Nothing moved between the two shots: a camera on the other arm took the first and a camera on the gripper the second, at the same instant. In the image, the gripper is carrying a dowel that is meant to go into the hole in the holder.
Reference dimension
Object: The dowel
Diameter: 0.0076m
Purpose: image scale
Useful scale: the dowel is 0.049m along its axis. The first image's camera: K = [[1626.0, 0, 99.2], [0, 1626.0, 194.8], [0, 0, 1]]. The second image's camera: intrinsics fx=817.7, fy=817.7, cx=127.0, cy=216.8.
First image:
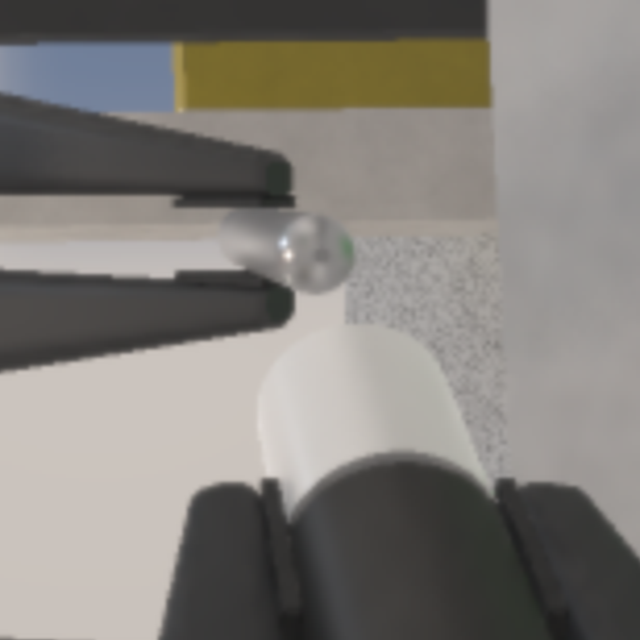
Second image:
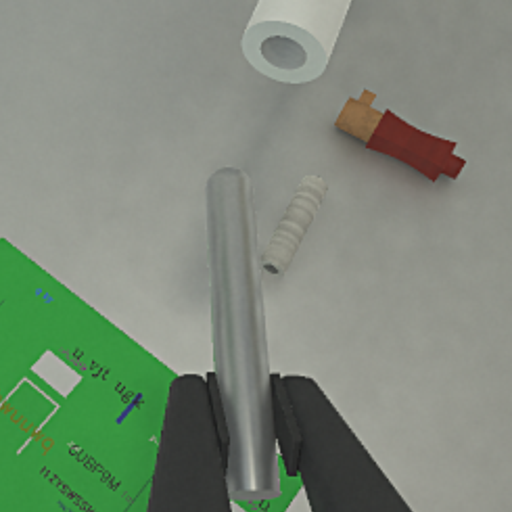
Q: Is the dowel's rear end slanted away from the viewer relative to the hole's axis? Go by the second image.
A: no
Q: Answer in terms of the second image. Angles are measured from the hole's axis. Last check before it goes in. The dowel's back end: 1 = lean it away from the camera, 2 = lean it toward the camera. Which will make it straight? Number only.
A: 1
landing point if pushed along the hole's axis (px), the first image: (365, 396)
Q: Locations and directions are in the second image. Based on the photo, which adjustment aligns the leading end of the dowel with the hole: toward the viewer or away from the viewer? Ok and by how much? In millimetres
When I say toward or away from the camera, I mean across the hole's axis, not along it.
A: 1.0 mm toward
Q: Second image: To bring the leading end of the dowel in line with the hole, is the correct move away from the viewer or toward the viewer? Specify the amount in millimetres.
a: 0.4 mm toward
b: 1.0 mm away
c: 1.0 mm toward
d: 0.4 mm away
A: c
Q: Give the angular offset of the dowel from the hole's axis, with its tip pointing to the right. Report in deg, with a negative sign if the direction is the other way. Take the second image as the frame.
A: -22.7
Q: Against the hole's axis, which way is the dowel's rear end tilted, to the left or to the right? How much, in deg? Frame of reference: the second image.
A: 22.7° right
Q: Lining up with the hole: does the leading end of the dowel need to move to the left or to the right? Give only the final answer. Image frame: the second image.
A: right
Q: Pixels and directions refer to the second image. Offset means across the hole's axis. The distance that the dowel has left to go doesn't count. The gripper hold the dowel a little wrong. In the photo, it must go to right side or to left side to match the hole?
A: Right side
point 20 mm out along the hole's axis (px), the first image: (318, 290)
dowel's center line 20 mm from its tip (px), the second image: (235, 287)
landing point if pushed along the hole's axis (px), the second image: (276, 54)
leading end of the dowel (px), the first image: (322, 256)
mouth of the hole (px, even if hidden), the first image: (352, 408)
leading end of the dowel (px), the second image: (227, 170)
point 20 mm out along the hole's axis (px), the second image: (244, 145)
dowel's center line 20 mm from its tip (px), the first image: (287, 246)
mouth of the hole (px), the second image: (283, 53)
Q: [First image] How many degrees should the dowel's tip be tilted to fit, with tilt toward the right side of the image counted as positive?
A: -8.9°
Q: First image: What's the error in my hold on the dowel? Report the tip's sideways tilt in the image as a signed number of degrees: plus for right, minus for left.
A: 8.9°
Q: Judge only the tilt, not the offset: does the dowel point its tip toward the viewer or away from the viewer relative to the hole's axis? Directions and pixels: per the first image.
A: toward
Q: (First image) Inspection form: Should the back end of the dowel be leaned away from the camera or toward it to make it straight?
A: The back end should be leaned 21.3° toward the camera.
